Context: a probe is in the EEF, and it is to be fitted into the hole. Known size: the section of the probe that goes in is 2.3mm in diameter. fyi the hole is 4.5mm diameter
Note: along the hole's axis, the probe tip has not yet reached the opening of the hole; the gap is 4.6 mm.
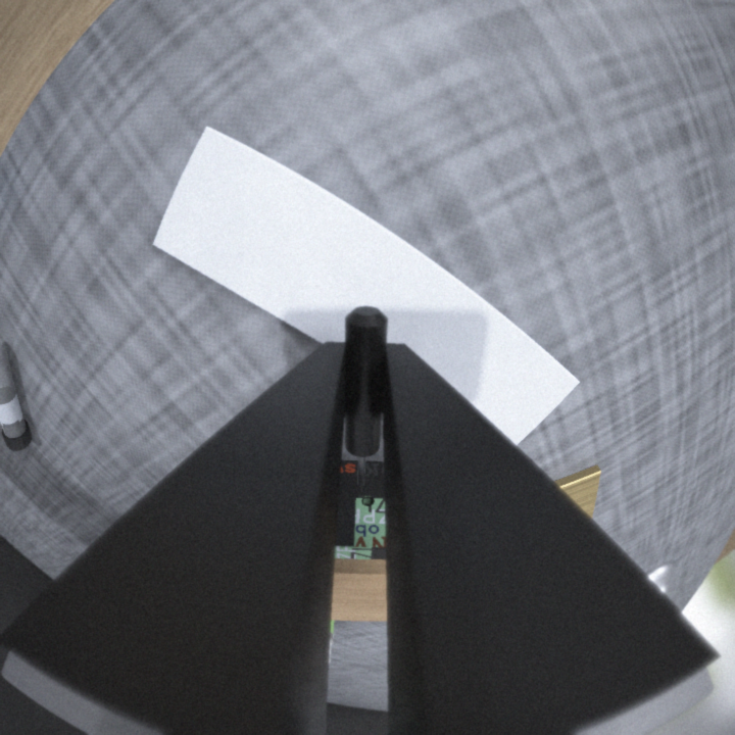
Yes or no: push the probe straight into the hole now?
No. Move the probe 2.4 mm to the right and 0.9 mm toward the viewer. Then push it straight in.
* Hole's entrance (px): (367, 501)
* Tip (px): (361, 490)
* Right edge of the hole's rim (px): (374, 501)
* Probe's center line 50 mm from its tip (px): (365, 356)
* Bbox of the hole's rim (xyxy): [361, 496, 374, 506]
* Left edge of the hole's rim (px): (361, 500)
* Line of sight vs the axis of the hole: 39°
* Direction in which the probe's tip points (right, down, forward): [-0.03, 0.87, 0.50]
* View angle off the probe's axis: 40°
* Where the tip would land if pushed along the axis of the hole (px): (360, 498)
